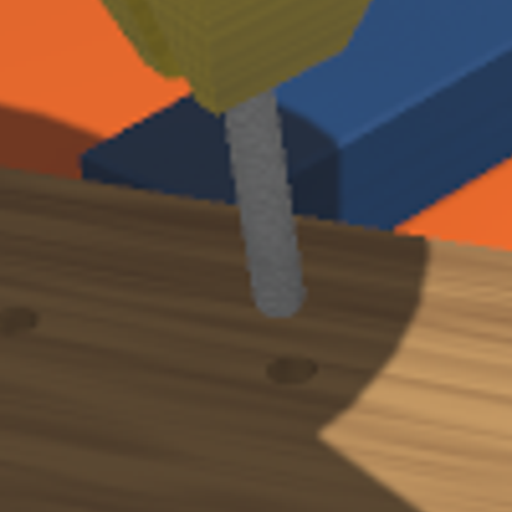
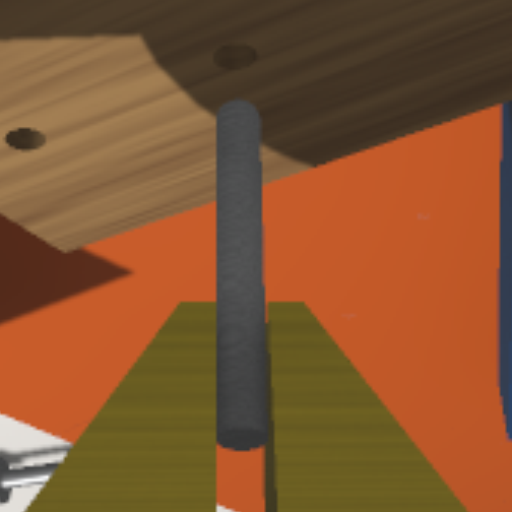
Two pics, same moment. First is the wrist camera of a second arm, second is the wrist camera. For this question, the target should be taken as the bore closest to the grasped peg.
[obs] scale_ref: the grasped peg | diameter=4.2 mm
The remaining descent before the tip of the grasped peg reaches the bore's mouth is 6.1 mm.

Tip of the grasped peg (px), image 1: (281, 312)
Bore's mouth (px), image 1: (292, 370)
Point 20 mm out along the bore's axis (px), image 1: (275, 165)
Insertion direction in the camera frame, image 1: [0.03, 0.78, 0.63]
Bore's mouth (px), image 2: (234, 57)
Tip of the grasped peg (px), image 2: (237, 104)
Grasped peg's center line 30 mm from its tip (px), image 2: (241, 385)
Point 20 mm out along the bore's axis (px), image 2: (246, 235)
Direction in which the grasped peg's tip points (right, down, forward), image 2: [0.01, -0.79, 0.61]
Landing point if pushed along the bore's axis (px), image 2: (234, 53)
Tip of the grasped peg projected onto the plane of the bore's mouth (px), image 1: (286, 373)
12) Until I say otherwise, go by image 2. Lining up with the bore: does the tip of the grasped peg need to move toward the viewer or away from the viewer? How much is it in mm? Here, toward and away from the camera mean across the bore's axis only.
Away, 0.6 mm
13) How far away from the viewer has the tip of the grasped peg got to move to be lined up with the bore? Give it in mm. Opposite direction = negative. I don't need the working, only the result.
0.6
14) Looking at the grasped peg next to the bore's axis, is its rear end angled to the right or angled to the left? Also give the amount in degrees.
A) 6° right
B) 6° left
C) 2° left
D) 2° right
C
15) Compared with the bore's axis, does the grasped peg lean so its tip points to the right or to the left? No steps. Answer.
Right
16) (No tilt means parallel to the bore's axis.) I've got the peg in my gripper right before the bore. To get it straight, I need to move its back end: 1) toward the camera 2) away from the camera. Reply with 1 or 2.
2
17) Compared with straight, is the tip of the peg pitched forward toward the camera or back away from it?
The tip is pitched back away from the camera.
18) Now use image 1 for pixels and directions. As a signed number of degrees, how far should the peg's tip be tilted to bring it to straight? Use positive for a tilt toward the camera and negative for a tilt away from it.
+5°
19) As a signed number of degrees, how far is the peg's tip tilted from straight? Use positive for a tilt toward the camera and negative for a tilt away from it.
-5°
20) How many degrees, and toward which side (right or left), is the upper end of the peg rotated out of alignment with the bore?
3° to the left
